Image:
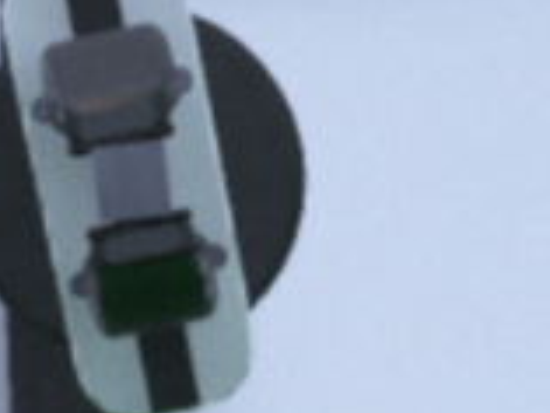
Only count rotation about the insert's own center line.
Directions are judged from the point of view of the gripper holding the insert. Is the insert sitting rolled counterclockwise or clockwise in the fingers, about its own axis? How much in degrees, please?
5 degrees counterclockwise

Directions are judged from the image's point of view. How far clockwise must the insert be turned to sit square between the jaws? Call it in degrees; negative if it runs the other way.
-5
